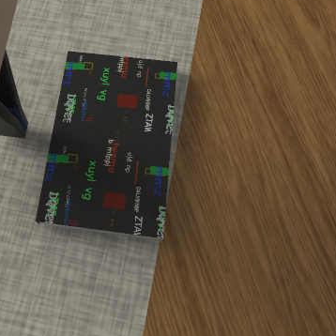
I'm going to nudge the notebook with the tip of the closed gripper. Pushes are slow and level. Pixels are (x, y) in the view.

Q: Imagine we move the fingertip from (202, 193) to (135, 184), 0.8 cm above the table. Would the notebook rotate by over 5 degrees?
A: Yes
